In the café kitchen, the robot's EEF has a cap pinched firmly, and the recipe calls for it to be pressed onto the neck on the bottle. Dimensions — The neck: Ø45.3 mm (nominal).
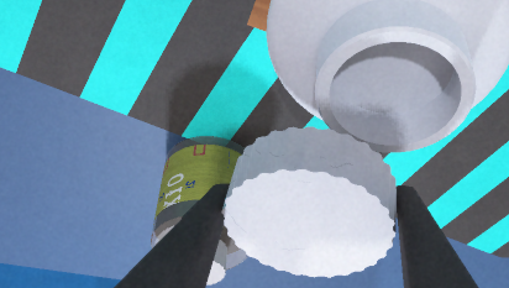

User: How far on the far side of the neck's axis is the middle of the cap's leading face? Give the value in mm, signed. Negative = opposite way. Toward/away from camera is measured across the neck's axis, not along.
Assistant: 31.3

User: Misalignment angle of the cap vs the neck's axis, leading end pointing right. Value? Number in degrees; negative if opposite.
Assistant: 4.0

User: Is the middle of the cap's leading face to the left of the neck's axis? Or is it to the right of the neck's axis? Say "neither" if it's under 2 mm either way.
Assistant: Left

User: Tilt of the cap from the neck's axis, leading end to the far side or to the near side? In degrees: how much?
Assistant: 0.7 deg to the near side
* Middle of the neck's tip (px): (394, 97)
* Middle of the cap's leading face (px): (315, 186)
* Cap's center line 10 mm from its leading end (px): (310, 211)
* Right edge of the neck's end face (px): (472, 98)
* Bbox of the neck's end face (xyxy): [317, 31, 472, 152]
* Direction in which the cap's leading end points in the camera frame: [0.10, -0.70, 0.71]
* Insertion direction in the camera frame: [0.03, -0.69, 0.72]
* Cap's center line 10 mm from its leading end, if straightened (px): (313, 211)
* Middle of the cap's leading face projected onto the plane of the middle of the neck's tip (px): (316, 173)
